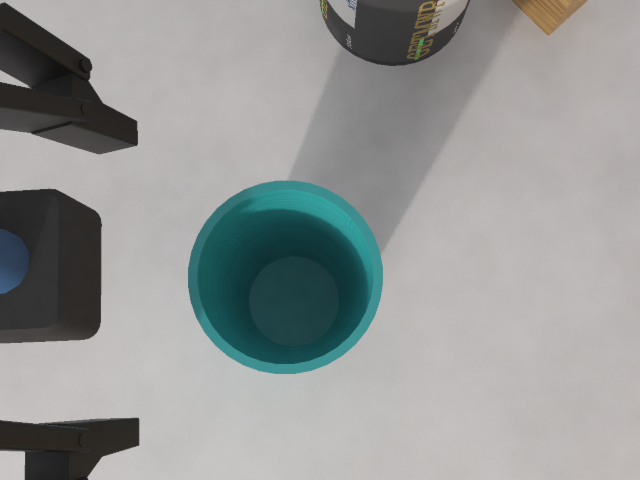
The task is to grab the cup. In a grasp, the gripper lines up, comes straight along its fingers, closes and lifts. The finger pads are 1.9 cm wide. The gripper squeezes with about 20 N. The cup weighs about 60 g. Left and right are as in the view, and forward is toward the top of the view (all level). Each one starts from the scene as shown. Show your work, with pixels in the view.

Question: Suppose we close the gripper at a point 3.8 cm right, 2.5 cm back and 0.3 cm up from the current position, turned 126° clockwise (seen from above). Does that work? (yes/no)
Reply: Open fingertips: (113, 278) and (341, 431)
Their height above the table: 11.0 cm
Way in: clear.
Between the pads: nothing. They close 1.0 cm short of it.
Answer: no

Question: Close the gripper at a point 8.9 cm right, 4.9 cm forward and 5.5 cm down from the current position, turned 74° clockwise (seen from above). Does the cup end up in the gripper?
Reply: Open fingertips: (261, 214) and (470, 145)
Their height above the table: 5.2 cm
Way in: a finger hits the cup at (259, 214).
Answer: No
